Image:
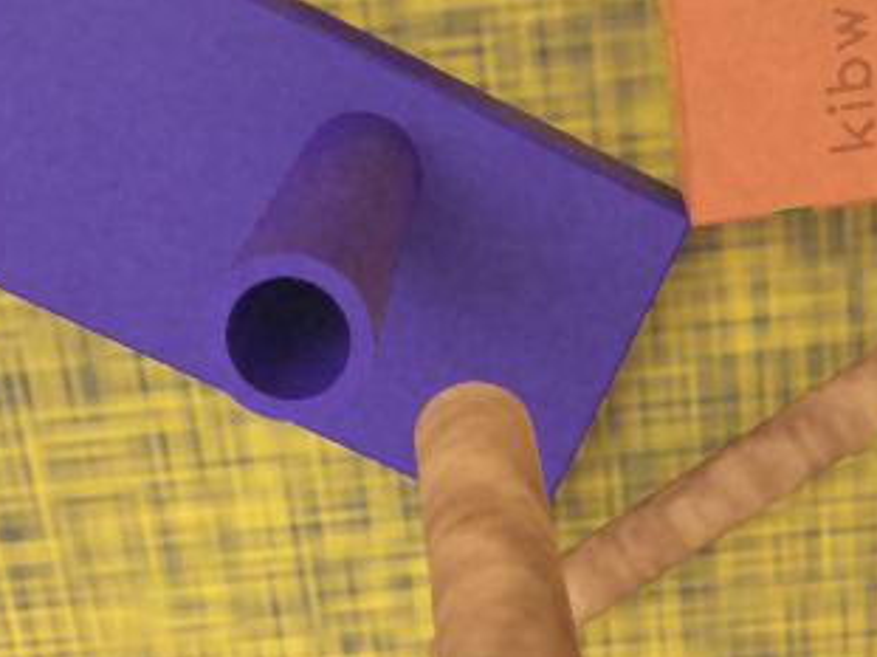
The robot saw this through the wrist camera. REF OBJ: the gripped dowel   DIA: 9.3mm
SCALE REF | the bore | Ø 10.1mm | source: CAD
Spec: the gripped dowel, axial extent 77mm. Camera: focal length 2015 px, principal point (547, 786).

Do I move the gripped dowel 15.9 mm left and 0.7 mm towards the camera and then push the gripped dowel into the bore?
Not yet. Tilt the gripped dowel's rear end 8° left and 6° towards the camera, pivoting on its tip. Then make that move, and push it straight in.
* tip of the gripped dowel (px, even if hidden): (473, 431)
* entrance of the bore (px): (288, 339)
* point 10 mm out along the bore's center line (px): (273, 373)
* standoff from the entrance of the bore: 7.7 mm
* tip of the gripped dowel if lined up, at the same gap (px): (277, 365)
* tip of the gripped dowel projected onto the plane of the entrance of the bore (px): (476, 403)
